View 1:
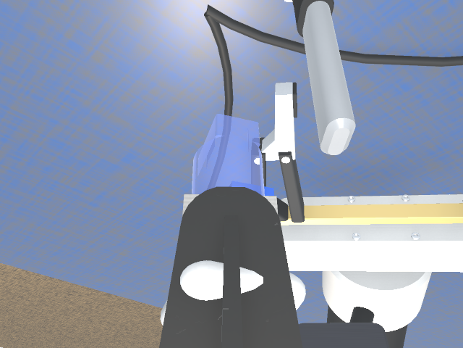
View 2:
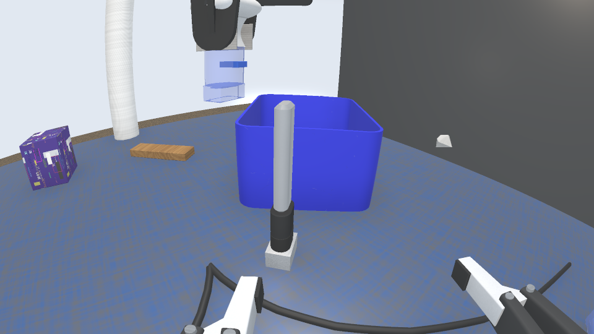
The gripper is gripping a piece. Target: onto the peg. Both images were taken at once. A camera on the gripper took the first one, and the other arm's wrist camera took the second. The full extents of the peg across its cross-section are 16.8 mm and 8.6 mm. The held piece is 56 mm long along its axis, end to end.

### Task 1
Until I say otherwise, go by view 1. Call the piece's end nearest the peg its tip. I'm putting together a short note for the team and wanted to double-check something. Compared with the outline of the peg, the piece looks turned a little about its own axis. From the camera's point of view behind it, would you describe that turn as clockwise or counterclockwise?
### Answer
Clockwise

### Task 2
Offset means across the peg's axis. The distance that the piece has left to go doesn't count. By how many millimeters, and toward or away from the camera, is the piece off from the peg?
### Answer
6.3 mm toward the camera.

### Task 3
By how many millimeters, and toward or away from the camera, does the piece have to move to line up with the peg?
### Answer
6.3 mm away from the camera.

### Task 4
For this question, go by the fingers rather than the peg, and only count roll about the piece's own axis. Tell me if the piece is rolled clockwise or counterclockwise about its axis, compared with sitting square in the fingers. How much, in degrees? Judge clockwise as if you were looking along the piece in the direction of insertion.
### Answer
Clockwise, 15°

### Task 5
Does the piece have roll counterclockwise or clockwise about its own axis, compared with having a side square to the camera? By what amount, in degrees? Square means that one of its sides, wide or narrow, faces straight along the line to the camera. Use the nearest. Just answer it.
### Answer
Clockwise, 18°

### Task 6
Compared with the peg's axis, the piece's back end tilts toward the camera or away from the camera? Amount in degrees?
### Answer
Toward, 1°
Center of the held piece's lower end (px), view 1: [227, 140]
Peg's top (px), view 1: [338, 142]
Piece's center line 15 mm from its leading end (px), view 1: [227, 181]
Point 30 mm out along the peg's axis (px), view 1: [354, 230]
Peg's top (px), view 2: [285, 102]
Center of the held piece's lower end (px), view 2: [224, 99]
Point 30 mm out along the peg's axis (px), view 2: [287, 43]
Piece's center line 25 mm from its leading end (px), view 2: [224, 52]
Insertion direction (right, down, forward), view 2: [-0.04, 0.91, 0.42]
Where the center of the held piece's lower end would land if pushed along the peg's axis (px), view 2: [224, 99]
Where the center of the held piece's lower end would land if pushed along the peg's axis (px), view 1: [227, 139]
